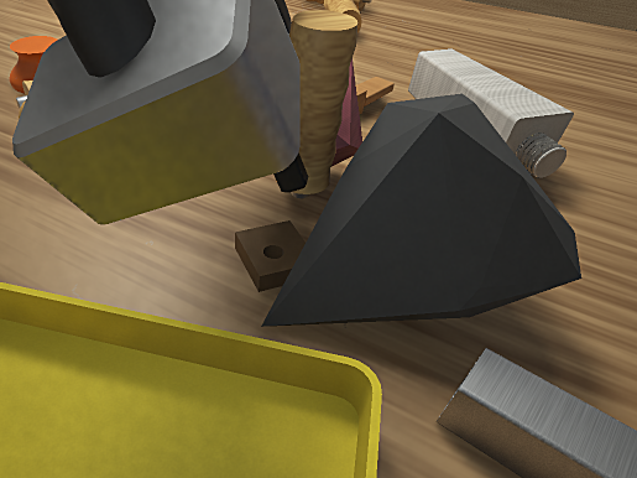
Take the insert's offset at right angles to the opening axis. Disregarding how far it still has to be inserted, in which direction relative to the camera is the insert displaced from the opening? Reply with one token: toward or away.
away

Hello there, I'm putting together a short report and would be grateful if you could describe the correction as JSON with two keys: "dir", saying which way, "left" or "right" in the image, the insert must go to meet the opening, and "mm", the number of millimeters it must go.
{"dir": "left", "mm": 7.9}
